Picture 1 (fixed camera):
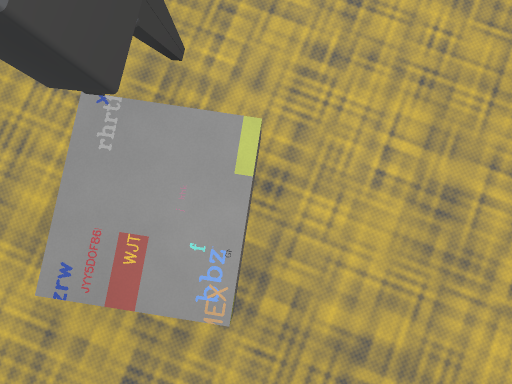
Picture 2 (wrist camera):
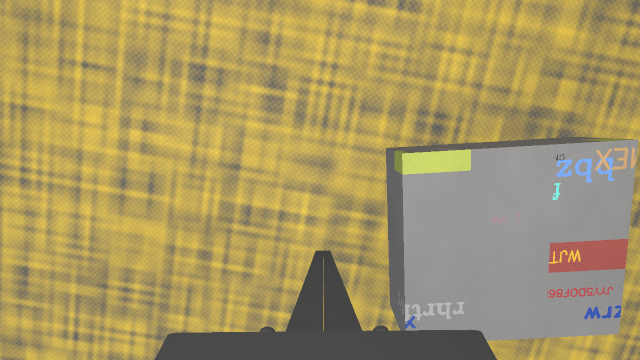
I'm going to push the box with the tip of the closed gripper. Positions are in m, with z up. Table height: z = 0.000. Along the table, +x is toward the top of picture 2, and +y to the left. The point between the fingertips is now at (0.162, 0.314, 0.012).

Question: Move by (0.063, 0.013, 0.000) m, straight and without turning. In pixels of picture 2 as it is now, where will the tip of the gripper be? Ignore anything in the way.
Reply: (293, 117)

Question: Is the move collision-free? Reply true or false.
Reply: true

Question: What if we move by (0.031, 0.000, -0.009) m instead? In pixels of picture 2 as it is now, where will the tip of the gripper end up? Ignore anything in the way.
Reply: (323, 185)

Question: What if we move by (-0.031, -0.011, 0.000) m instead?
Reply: (346, 315)

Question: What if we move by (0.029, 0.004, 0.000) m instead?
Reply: (313, 194)

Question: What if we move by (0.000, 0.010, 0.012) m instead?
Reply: (299, 265)
